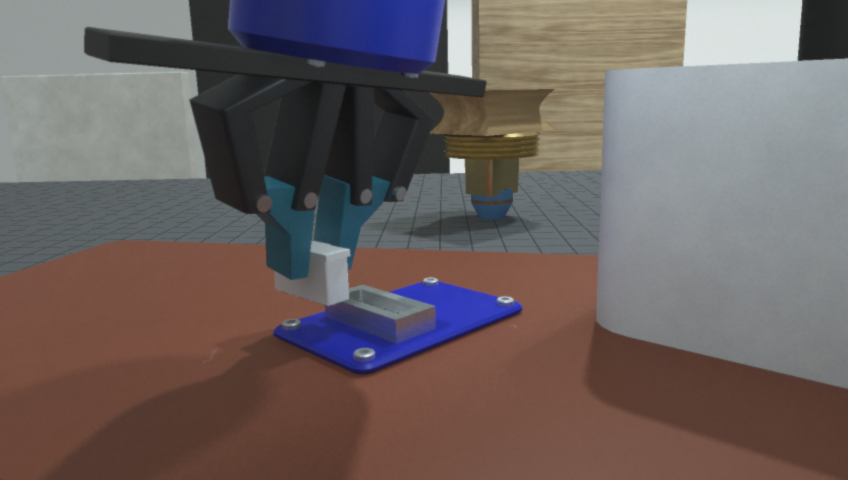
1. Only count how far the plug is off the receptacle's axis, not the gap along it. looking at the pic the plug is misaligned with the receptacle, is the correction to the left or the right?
to the right
